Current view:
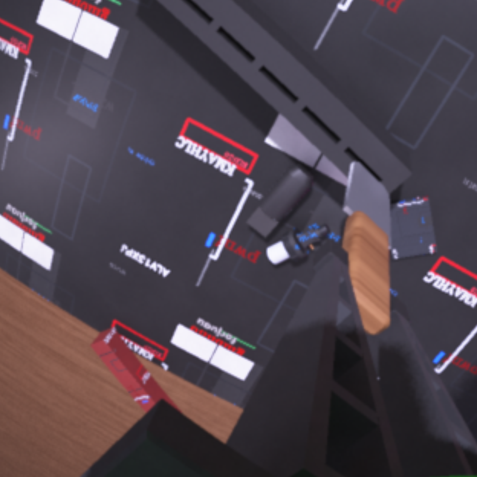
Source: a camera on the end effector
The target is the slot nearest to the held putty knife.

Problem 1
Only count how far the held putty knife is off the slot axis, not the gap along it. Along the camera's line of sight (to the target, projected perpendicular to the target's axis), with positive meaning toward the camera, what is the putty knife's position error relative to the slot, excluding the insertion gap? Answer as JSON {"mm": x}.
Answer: {"mm": 3.2}
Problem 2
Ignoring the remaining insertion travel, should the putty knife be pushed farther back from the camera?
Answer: Yes.
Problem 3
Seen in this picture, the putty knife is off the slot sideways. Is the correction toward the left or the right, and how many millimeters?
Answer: Toward the left, 4.9 mm
